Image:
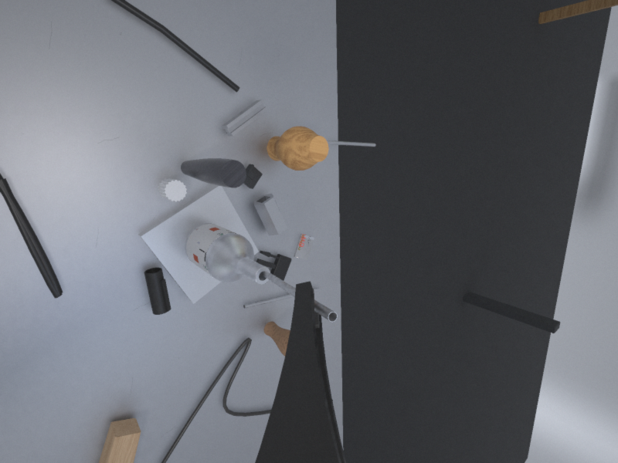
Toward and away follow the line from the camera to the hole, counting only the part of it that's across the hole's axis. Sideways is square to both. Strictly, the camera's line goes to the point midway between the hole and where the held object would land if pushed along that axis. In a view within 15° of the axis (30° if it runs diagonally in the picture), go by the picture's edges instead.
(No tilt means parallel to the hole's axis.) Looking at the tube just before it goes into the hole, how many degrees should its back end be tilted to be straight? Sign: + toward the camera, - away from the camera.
-19.6°
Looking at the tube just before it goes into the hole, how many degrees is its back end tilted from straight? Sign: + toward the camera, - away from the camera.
+19.6°
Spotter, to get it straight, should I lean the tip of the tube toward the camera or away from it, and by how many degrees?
Toward the camera, 19.6°
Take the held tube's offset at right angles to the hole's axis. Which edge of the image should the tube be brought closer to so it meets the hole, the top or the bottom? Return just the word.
bottom
